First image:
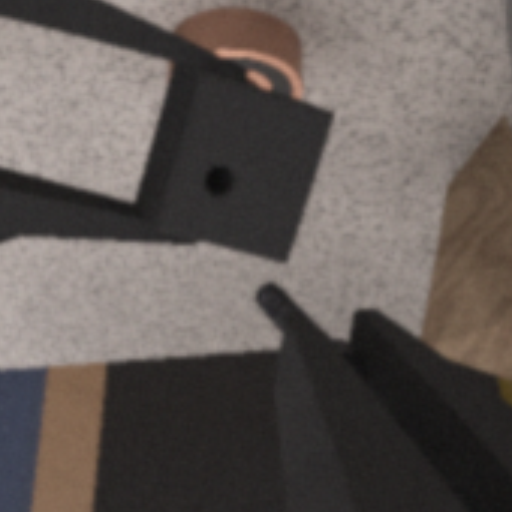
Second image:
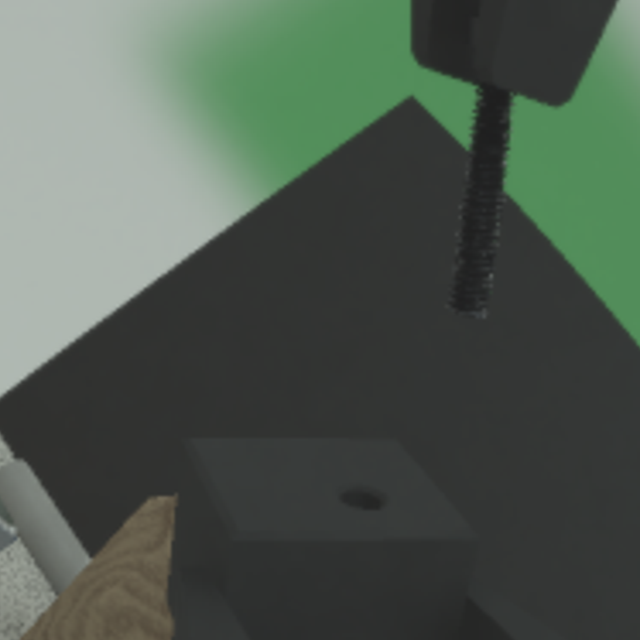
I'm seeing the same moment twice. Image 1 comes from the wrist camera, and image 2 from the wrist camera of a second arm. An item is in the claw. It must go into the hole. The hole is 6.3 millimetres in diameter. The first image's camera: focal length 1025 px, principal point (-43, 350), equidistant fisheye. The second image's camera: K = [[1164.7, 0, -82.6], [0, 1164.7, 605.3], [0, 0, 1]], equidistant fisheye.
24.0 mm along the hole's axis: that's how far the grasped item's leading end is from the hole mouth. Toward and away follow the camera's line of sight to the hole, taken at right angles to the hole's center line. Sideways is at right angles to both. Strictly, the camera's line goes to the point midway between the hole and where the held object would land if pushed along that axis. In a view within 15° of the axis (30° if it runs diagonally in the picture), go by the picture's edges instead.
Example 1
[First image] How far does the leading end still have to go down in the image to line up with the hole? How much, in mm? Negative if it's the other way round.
-17.5
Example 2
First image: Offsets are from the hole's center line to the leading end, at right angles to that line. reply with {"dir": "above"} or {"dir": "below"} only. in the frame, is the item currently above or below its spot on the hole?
{"dir": "below"}
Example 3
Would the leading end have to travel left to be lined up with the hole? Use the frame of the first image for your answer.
Yes
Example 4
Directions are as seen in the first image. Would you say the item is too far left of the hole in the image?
No
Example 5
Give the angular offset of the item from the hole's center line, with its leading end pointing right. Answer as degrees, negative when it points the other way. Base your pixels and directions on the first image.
0
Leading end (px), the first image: (269, 295)
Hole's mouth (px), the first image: (220, 181)
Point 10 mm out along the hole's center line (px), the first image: (232, 191)
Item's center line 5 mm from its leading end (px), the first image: (276, 304)
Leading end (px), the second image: (466, 311)
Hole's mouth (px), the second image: (361, 496)
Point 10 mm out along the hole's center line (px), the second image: (373, 428)
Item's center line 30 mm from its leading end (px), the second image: (494, 97)
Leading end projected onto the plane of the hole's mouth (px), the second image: (439, 469)
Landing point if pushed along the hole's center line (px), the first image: (237, 262)
